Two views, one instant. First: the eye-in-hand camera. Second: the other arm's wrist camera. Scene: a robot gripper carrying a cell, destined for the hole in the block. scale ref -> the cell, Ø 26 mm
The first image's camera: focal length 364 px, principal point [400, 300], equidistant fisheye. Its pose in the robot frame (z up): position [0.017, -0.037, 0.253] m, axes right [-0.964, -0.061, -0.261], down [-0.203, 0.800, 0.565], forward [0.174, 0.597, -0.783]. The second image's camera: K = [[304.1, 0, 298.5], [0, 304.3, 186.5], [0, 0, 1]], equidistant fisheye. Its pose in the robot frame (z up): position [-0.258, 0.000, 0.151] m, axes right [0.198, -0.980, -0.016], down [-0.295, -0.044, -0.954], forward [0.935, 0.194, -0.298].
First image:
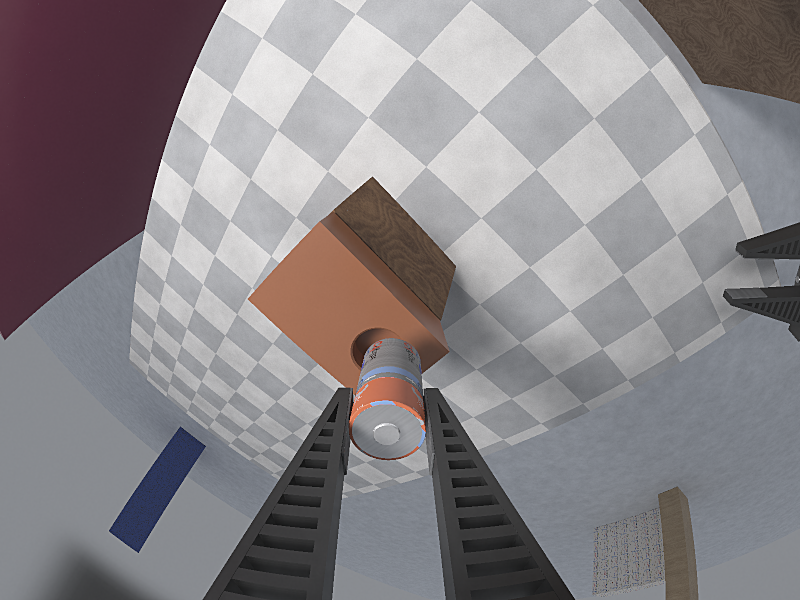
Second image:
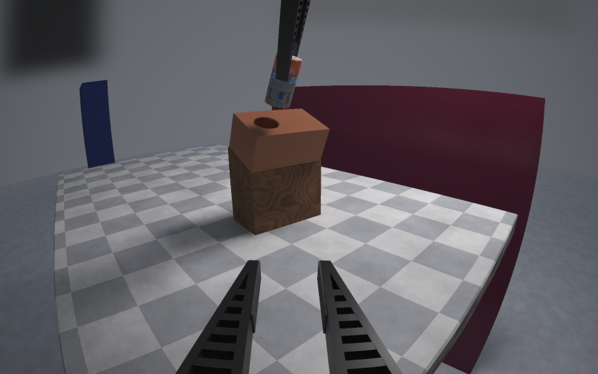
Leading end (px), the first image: [392, 363]
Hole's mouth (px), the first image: [378, 352]
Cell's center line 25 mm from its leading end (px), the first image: [389, 393]
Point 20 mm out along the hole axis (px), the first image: [377, 372]
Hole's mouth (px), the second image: [266, 122]
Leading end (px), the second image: [277, 103]
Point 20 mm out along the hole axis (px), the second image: [269, 105]
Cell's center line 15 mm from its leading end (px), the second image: [280, 89]
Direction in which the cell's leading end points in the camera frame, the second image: [-0.26, 0.80, 0.54]
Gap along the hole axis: 26.8 mm
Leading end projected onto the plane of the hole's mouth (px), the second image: [272, 126]
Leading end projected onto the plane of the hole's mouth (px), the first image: [391, 338]
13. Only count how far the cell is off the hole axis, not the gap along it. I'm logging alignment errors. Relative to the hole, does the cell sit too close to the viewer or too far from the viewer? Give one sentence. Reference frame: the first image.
It sits too close to the viewer.
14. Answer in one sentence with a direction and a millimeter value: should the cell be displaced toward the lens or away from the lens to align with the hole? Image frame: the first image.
It should be displaced 9.0 mm away from the lens.
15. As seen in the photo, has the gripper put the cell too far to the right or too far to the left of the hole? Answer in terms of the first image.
It has put it too far to the right.
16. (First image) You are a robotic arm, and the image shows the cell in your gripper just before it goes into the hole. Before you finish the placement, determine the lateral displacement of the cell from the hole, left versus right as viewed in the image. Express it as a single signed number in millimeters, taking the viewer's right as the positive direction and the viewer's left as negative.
+6.9 mm
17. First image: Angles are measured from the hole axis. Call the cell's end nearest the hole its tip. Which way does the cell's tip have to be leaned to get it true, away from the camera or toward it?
Toward
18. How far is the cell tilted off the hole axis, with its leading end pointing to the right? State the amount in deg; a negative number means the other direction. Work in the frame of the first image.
+2
